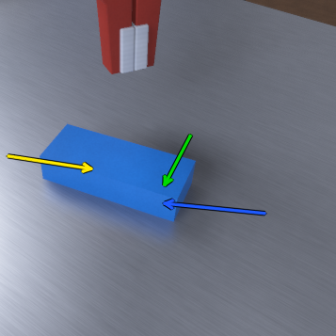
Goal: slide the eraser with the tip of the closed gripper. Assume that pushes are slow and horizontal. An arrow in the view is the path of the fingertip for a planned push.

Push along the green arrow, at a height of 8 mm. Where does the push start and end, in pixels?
From (190, 135) to (164, 184)

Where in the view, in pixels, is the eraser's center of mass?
(117, 170)

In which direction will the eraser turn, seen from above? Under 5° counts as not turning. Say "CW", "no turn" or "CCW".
CW
